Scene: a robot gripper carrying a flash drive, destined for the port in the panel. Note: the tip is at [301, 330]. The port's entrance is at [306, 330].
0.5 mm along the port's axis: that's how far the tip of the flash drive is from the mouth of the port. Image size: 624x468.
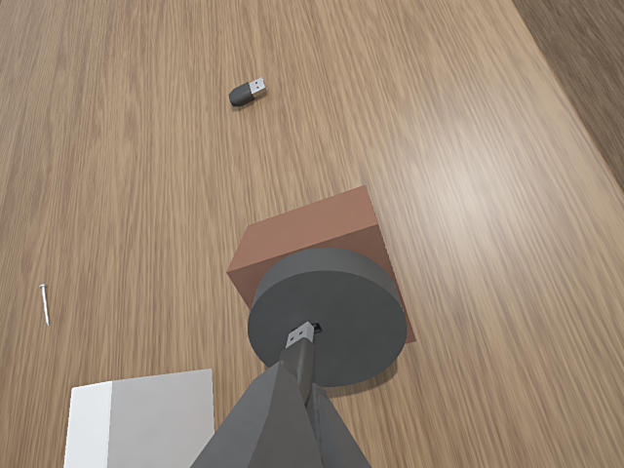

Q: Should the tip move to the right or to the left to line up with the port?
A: Right
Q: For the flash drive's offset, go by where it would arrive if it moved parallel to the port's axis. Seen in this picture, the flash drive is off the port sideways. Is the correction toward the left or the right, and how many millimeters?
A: Toward the right, 2.5 mm
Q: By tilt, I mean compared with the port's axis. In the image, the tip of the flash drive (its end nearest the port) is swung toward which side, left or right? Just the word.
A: right
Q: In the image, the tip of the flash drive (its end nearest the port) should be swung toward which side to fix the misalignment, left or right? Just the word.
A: left
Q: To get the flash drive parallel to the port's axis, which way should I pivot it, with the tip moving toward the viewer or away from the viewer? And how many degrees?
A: 5.8 degrees toward
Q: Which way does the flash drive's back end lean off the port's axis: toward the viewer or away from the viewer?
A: Toward
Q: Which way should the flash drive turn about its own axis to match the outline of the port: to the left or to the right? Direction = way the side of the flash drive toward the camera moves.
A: Right
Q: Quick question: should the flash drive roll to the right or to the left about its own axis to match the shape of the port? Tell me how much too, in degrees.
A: 20.5 degrees right
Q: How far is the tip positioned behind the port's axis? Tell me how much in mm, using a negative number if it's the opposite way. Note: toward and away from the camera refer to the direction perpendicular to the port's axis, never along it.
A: -0.1
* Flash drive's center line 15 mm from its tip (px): [297, 354]
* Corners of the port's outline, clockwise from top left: [292, 329], [317, 323], [321, 330], [296, 337]
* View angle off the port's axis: 45.5 degrees
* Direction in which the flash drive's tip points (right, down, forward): [0.09, -0.39, 0.92]
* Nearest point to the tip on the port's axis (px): [306, 331]
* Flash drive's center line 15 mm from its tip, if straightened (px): [299, 357]
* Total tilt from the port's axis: 6.7 degrees
